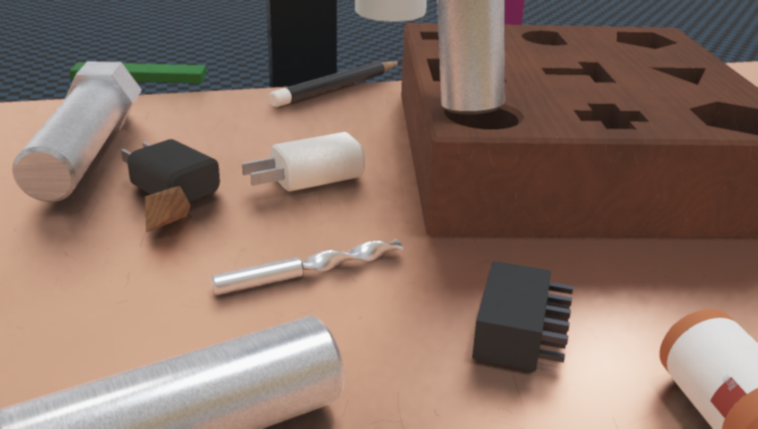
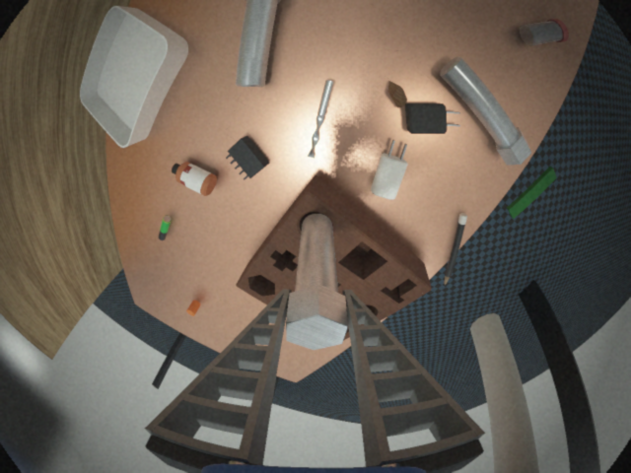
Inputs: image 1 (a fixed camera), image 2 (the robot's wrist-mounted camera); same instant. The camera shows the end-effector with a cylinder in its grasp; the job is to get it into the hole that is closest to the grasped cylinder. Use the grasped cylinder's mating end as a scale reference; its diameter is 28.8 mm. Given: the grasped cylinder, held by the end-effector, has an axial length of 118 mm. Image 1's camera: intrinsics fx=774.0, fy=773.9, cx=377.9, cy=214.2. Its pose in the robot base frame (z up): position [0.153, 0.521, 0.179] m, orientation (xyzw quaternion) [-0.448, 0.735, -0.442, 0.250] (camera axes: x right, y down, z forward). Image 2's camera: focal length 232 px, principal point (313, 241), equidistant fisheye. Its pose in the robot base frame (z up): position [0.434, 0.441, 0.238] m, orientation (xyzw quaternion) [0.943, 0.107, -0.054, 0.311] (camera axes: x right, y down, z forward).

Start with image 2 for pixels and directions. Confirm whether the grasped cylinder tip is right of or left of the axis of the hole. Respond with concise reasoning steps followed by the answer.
Leading end at (317, 225), hole at (314, 227)
Gap along the axis ≈ 3.7 mm
Pushed straight in, it lands at (317, 223)
Its miss has a component of 1.7 px right
Scale that way ≈ 1.03 px/mm
Offset = 1.7 / 1.03 = 1.7 mm
Final answer: right

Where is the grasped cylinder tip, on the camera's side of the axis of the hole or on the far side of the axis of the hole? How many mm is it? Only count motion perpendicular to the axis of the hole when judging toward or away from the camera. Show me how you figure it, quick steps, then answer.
Image 2: leading end at (317, 225), hole at (314, 227)
Image 1: leading end at (473, 106), hole at (483, 114)
Let g be the gap along the axis, d the offset away from image 2's camera, and s the offset to the right in image 2
s ≈ 1.7 mm
In image 2 it looks -2.3 mm out along the axis: 0.55 g + 0.83 d - 0.01 s = -2.3
In image 1 it looks 3.0 mm out along the axis: 0.93 g + 0.2 d + 0.3 s = 3.0
Solving: g = 3.8 mm, d = -5.3 mm
Final answer: camera's side, 5.3 mm

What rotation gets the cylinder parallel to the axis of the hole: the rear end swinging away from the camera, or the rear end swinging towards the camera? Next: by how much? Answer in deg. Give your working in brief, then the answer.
Leading end at (317, 225)
50 mm back along its center line: (316, 259)
If it were straight, that would be at (307, 259)
The difference has a component of 2.1 px towards the camera
At about 0.97 px/mm, that's 2.1 / 0.97 = 2.2 mm
Its rear end leans asin(2.2 / 50) = 3° that way, so its leading end points away from the camera
Final answer: away, 3°

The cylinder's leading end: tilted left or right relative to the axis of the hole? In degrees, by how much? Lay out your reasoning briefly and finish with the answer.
Leading end at (317, 225)
50 mm back along its center line: (316, 259)
If it were straight, that would be at (307, 259)
The difference has a component of 9.3 px right
At about 1.28 px/mm, that's 9.3 / 1.28 = 7.3 mm
Its rear end leans asin(7.3 / 50) = 8° that way, so its leading end points left
Final answer: left, 8°
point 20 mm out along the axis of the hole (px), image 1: (488, 72)
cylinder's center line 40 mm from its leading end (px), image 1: (470, 18)
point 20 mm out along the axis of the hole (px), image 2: (311, 239)
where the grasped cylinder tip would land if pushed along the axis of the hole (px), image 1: (472, 114)

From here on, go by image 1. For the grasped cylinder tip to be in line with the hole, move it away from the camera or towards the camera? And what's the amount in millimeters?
away, 1.3 mm

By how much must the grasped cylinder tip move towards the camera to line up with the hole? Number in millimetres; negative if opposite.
-1.3
